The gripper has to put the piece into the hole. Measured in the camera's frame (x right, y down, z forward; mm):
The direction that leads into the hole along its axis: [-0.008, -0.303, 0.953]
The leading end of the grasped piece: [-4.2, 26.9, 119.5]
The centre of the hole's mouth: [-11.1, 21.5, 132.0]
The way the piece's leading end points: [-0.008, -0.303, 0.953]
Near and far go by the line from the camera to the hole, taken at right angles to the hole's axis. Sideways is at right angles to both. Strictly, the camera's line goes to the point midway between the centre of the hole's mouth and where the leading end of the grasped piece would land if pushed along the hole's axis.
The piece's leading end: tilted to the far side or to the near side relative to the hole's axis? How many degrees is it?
0.0°
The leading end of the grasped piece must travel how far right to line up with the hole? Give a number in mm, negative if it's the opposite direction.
-6.9
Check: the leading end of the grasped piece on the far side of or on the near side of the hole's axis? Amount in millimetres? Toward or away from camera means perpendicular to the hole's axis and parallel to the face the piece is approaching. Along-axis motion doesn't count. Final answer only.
0.6 mm to the far side
